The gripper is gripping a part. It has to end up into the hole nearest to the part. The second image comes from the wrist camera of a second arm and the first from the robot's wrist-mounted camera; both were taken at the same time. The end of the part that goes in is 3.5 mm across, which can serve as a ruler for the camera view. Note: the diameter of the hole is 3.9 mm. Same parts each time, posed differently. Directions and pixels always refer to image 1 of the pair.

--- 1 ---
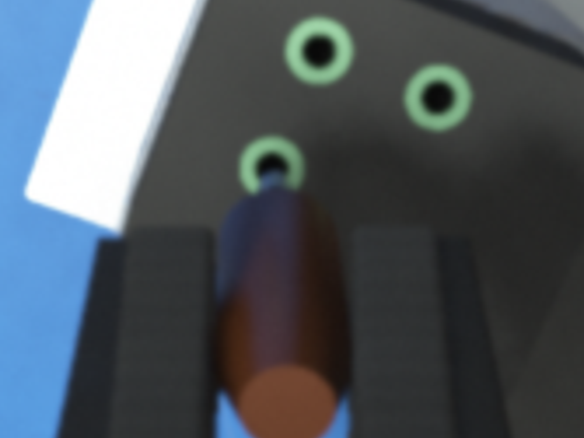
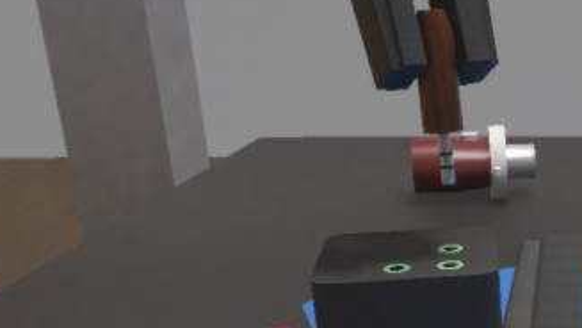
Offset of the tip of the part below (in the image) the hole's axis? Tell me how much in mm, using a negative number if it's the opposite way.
-2.9

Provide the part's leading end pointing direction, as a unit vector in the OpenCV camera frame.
[-0.02, -0.40, 0.92]

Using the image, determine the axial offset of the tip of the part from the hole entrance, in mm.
18.8 mm

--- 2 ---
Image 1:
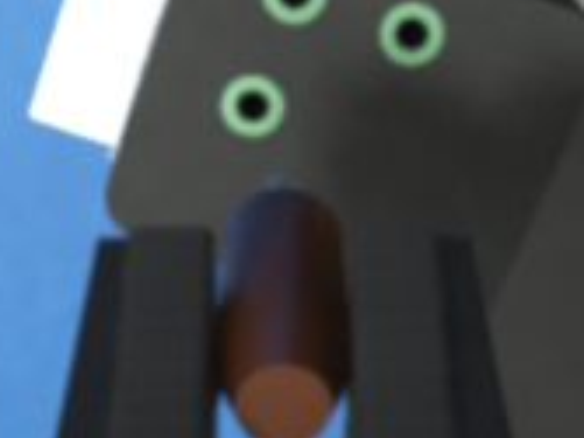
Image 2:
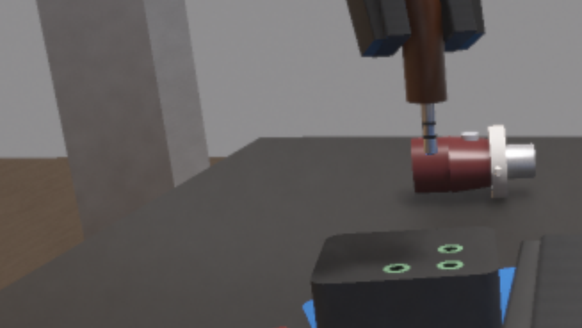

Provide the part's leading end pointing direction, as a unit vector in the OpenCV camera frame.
[0.00, -0.39, 0.92]

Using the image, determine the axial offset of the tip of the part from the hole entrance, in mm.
26.8 mm
